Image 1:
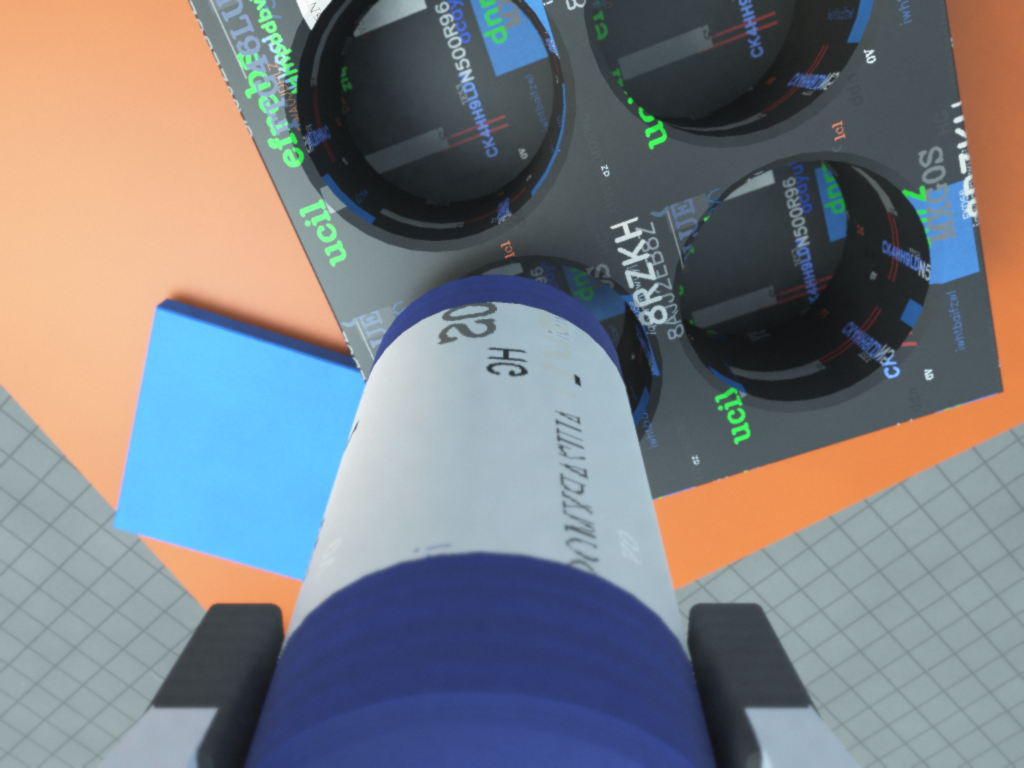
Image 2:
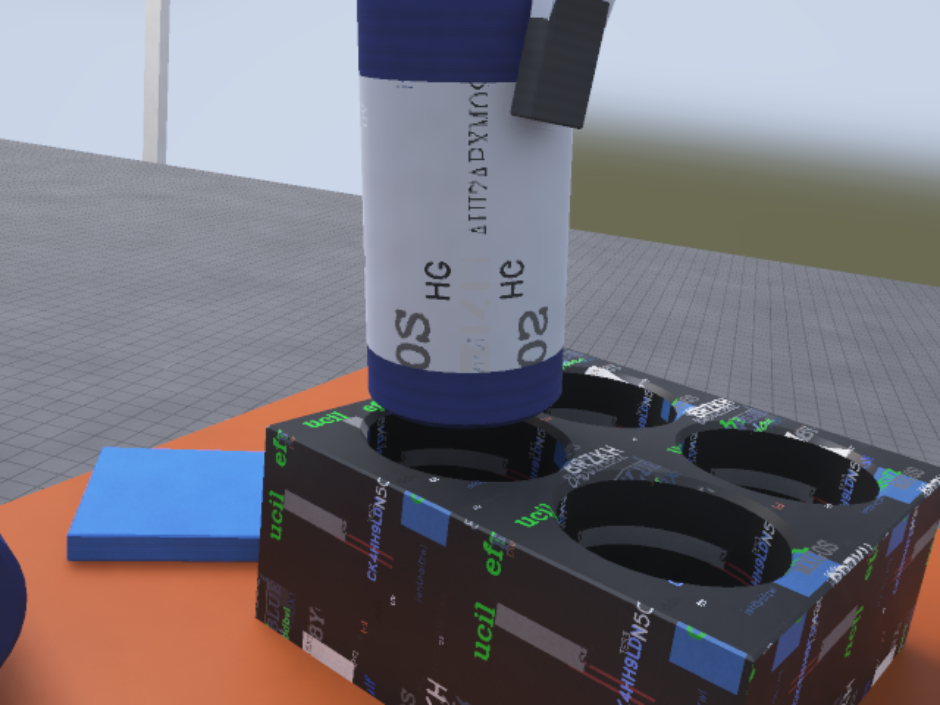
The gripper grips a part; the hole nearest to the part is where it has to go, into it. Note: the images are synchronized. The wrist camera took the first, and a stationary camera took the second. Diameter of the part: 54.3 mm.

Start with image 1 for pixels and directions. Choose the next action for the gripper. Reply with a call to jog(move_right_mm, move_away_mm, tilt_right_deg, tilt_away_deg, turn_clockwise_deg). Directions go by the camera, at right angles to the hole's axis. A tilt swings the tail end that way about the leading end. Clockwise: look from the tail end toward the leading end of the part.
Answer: jog(8.4, 2.9, 0, -7, 0)
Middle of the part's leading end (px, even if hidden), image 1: (496, 386)
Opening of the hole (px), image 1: (533, 381)
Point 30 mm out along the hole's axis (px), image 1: (538, 438)
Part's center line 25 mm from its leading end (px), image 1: (494, 450)
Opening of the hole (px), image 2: (467, 436)
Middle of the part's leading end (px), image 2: (465, 392)
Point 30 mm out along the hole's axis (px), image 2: (480, 332)
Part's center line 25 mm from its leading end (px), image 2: (465, 307)
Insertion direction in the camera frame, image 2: [-0.11, 0.95, 0.28]
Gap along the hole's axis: 10 mm
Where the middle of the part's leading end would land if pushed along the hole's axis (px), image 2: (461, 424)
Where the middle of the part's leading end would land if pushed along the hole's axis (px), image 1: (497, 370)
